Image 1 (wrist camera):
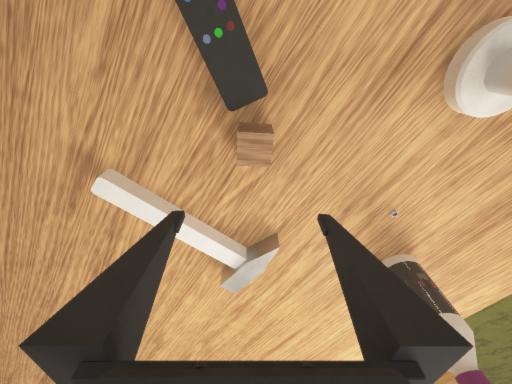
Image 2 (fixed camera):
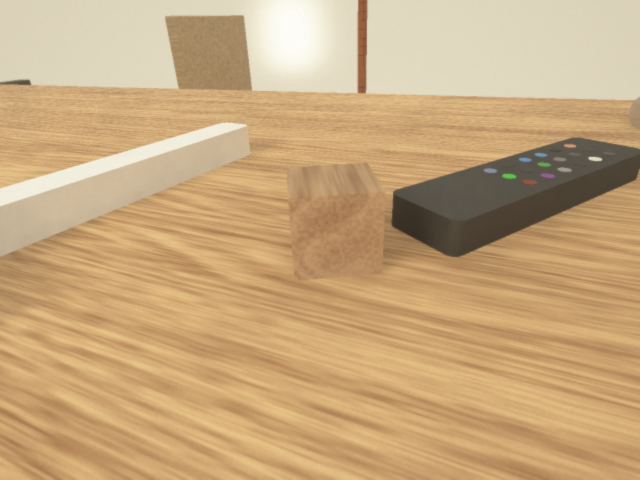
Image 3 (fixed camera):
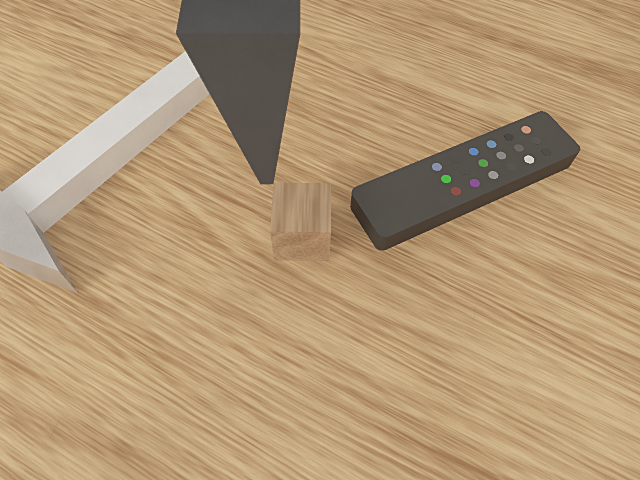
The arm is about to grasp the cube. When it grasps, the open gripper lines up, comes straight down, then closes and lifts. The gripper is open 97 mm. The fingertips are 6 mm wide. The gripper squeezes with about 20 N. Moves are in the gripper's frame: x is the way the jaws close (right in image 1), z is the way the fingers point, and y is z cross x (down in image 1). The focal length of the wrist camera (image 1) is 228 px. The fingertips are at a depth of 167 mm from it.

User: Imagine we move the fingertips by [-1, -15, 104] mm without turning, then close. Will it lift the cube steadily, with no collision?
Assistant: Yes.

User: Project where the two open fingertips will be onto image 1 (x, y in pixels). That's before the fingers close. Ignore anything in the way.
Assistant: [206, 144] and [295, 147]

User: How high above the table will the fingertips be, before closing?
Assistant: 28 mm
